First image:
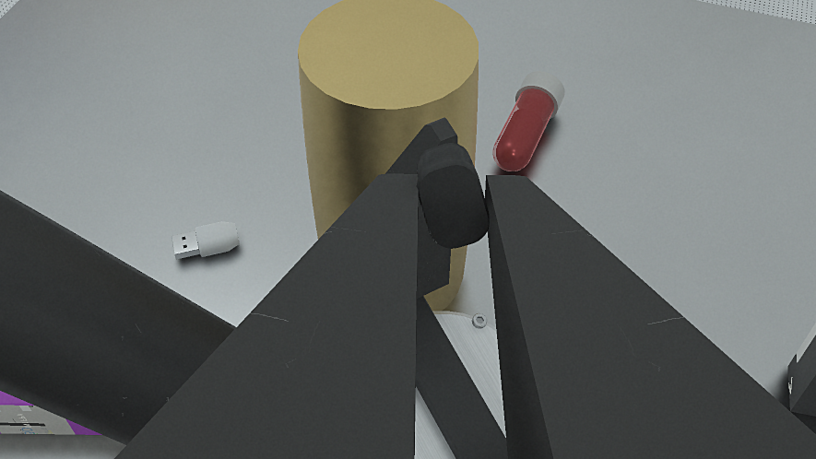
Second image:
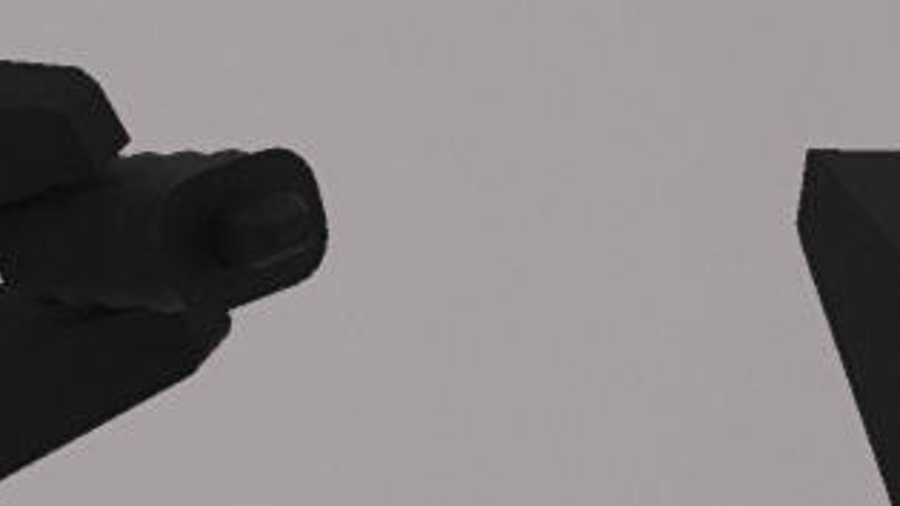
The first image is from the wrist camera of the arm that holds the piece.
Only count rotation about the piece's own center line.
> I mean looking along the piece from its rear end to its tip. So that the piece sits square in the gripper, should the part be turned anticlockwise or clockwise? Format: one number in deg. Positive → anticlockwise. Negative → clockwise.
-17
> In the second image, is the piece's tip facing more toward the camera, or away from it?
Toward
